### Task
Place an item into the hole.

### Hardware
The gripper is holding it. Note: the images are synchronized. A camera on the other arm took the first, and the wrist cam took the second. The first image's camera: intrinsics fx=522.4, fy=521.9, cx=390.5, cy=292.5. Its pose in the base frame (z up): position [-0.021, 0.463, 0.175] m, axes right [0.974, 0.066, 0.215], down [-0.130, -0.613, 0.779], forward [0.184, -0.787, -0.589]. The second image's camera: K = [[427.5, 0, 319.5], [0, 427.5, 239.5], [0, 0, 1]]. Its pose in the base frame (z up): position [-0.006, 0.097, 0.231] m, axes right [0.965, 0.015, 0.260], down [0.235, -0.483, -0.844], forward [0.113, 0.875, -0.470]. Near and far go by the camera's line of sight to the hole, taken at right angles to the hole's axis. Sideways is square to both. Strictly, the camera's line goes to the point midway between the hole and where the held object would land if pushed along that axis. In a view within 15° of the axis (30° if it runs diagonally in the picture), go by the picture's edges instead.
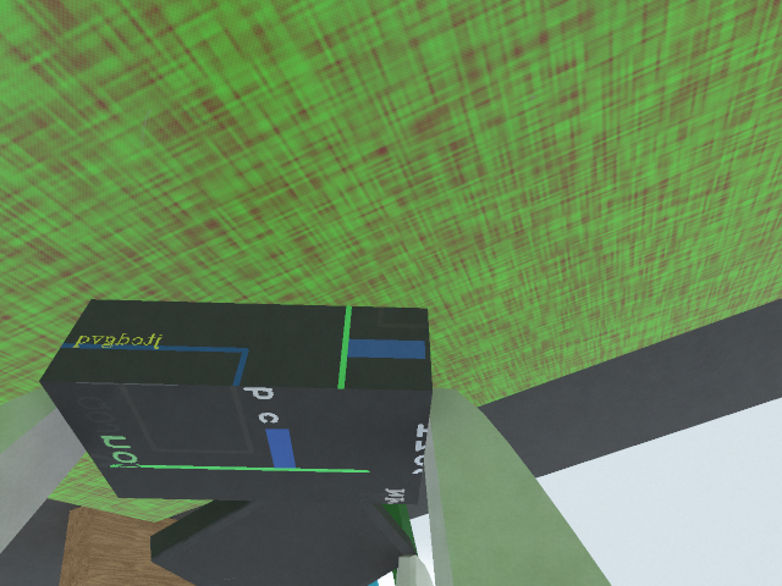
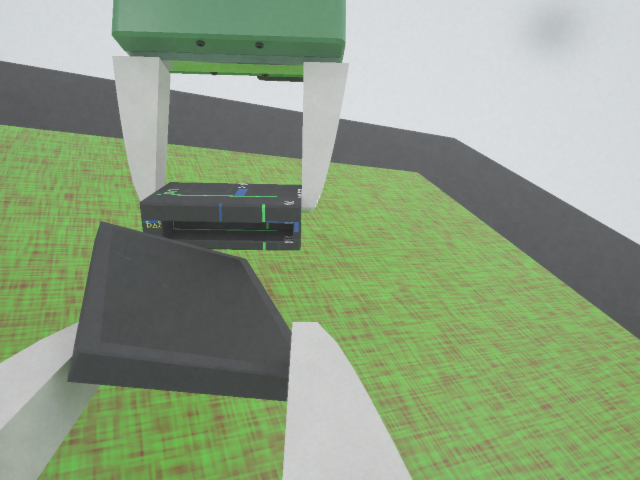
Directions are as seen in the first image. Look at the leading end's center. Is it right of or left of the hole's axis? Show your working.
Leading end at (239, 496), hole at (289, 455)
Gap along the axis ≈ 28.1 mm
Pushed straight in, it lands at (224, 453)
Its miss has a component of 61.7 px left
Scale that way ≈ 3.39 px/mm
Offset = 61.7 / 3.39 = 18.2 mm
Final answer: Left
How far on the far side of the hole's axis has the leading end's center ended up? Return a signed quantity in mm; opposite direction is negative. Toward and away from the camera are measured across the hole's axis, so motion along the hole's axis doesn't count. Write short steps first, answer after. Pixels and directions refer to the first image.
The first image: leading end at (239, 496), hole at (289, 455)
The second image: leading end at (176, 249), hole at (228, 231)
Let g be the gap along the axis, d the offset away from the first image's camera, and s the offset to the right in the first image
s ≈ -18.2 mm
In the first image it looks 9.1 mm out along the axis: 0.52 g - 0.85 d - 0.09 s = 9.1
In the second image it looks 19.3 mm out along the axis: 0.35 g + 0.93 d - 0.09 s = 19.3
Solving: g = 28.1 mm, d = 8.4 mm
Final answer: +8.4
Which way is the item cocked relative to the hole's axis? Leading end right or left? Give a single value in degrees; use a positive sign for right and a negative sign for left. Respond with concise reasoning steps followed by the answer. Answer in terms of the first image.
Leading end at (239, 496)
50 mm back along its center line: (303, 547)
If it were straight, that would be at (259, 554)
The difference has a component of 44.0 px right
At about 2.59 px/mm, that's 44.0 / 2.59 = 17.0 mm
Its back end leans asin(17.0 / 50) = 20° that way, so its leading end points left
Final answer: -20
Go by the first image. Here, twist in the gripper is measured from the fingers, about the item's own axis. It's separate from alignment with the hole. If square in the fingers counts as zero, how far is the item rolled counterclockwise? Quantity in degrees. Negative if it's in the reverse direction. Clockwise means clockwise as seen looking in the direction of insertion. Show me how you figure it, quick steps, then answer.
Across its leading end, its midline runs from (151, 547) to (326, 446)
Square in the fingers, that would run from (157, 509) to (329, 482)
So it's rolled about 23° clockwise
Final answer: -23
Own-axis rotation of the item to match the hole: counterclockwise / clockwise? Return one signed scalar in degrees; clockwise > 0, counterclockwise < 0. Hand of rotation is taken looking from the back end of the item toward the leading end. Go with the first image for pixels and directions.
-23
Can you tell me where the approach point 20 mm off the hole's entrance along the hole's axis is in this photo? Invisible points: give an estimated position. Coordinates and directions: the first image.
(295, 486)
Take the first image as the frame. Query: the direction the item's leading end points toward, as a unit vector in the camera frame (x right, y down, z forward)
[-0.33, -0.68, -0.66]
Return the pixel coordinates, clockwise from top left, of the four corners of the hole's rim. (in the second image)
(161, 221), (292, 223), (292, 241), (163, 239)
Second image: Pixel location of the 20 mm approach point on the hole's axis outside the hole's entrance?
(221, 244)
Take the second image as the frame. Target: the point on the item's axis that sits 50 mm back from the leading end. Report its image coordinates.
(188, 297)
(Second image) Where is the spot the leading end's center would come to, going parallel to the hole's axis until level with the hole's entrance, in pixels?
(191, 231)
